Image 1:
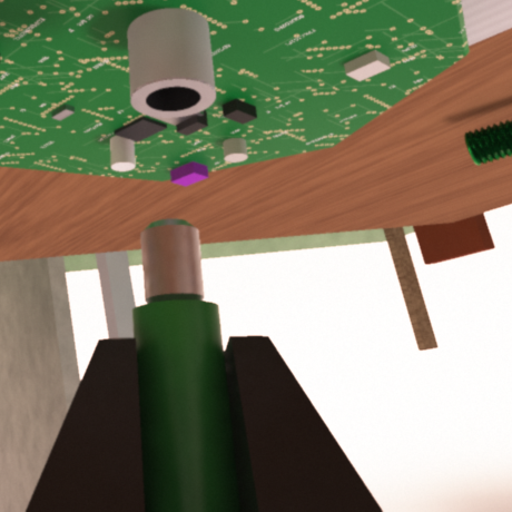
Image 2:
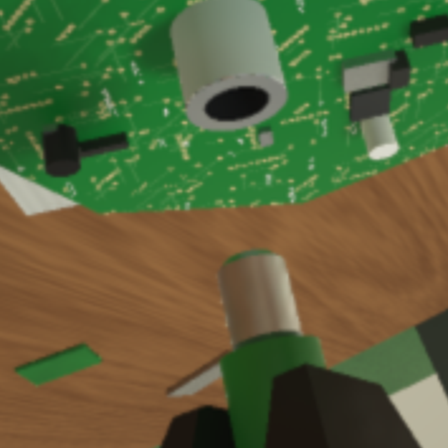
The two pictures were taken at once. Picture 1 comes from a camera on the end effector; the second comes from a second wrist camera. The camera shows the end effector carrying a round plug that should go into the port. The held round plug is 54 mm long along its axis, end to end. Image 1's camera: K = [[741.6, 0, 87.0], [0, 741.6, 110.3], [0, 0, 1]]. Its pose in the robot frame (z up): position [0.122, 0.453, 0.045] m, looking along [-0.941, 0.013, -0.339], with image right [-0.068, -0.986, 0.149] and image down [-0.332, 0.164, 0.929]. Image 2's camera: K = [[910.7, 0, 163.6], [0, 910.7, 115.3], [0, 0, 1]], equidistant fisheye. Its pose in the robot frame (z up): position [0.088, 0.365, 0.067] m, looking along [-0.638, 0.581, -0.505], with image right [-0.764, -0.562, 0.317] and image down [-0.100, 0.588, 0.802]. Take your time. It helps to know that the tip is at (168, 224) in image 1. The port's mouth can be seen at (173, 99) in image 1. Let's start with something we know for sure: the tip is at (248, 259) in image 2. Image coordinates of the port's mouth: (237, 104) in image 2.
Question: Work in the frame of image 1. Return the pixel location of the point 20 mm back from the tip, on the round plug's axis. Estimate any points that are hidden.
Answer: (178, 347)
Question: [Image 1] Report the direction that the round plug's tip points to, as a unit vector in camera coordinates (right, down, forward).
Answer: [-0.03, -0.90, 0.43]
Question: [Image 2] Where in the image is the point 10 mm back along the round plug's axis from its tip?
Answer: (263, 325)
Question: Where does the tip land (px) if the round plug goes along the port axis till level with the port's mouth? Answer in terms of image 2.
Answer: (216, 109)
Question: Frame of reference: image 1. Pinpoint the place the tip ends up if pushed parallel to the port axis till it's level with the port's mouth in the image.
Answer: (159, 94)
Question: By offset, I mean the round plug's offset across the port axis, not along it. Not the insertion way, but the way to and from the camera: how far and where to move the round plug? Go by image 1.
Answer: 2.2 mm farther from the camera
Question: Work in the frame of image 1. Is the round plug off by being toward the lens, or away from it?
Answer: Toward the lens, 2.2 mm.
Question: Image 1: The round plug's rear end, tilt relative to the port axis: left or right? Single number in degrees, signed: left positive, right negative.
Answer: -1
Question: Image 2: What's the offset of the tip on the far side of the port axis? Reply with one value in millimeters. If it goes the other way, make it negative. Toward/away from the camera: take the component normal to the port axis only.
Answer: 0.2
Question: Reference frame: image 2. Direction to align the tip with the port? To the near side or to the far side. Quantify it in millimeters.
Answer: 0.2 mm to the near side
